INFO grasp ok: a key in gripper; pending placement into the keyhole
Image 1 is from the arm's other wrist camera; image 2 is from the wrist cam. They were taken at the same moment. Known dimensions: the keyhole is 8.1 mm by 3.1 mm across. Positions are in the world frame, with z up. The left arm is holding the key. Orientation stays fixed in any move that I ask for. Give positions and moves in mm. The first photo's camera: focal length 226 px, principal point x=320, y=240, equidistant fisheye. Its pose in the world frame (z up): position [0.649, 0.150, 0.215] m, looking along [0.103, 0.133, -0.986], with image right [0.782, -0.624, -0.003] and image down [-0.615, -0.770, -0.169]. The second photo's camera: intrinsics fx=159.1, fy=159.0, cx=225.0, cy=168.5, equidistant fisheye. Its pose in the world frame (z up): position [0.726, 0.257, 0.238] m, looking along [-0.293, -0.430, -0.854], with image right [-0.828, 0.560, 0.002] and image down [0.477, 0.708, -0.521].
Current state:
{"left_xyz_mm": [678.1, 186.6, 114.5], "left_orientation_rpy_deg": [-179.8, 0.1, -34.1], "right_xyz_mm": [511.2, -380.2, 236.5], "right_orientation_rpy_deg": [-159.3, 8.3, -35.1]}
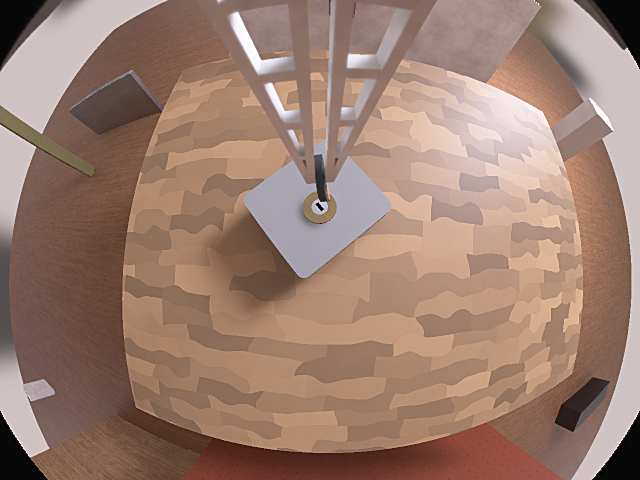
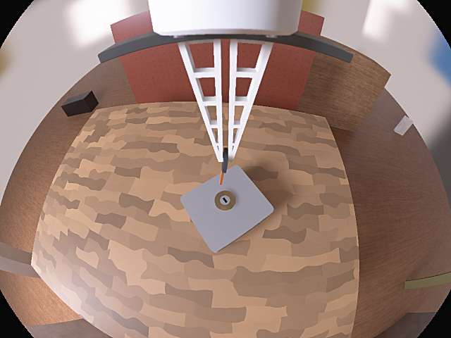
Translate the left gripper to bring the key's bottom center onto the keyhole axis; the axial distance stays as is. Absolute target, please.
[677.5, 194.9, 114.5]
